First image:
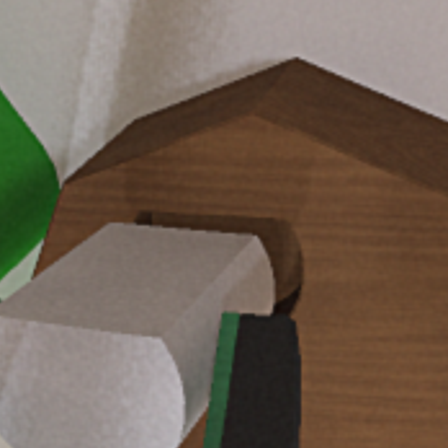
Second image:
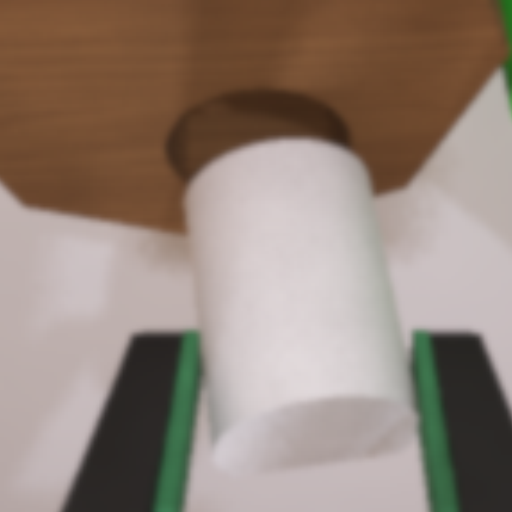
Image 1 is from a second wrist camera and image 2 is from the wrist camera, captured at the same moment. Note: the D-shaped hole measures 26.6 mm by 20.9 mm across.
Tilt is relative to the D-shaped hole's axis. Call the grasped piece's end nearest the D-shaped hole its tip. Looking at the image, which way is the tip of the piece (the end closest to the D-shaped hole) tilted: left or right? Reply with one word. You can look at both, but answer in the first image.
right

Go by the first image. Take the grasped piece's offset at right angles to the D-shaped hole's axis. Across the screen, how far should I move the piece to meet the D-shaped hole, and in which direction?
2.3 mm to the right

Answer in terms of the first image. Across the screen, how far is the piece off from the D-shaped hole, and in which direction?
2.3 mm to the left

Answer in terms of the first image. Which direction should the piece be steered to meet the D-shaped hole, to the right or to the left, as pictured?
It should be steered to the right.

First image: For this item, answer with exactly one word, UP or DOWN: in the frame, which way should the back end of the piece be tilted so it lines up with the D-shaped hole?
DOWN

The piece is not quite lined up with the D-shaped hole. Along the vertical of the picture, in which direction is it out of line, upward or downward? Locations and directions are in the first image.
Upward

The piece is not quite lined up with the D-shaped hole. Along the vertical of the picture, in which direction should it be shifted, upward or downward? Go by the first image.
Downward
